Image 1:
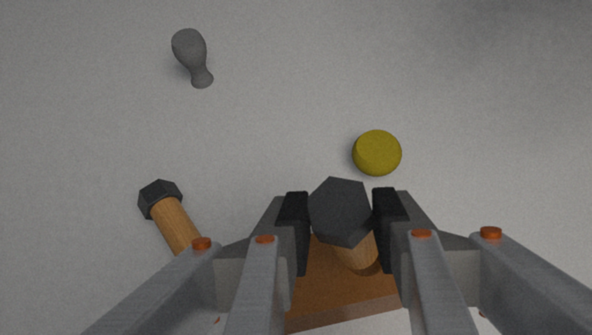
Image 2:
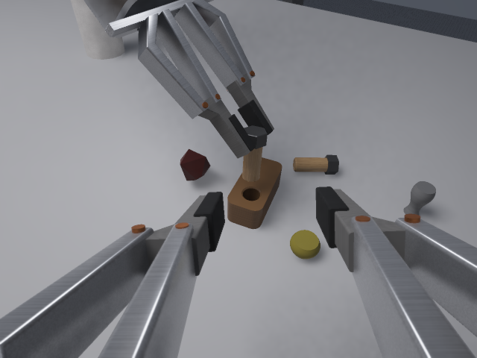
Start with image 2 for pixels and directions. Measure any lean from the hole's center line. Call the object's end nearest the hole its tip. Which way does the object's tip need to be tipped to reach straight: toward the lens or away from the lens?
Away from the lens, by 10°.

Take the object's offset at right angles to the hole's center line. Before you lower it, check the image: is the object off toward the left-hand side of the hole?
Yes

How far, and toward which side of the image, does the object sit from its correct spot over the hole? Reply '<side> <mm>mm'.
left 2mm

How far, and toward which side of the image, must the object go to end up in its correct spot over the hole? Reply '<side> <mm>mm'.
right 2mm

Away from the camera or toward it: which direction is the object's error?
Away from the camera.

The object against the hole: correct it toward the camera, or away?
toward the camera

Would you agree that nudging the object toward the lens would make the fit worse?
No
